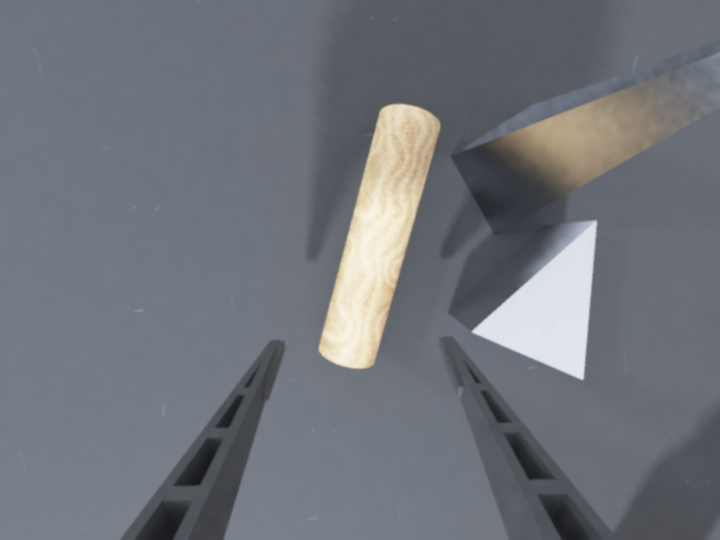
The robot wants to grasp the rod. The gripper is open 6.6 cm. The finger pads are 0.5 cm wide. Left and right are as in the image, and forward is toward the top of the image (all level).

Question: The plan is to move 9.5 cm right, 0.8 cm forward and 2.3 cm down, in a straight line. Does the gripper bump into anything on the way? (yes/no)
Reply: yes

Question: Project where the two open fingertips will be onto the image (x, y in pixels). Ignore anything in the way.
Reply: (483, 313) and (612, 311)

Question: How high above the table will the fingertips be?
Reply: 1.6 cm

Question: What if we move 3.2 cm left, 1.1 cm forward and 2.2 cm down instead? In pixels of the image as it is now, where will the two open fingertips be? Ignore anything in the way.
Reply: (232, 308) and (363, 305)
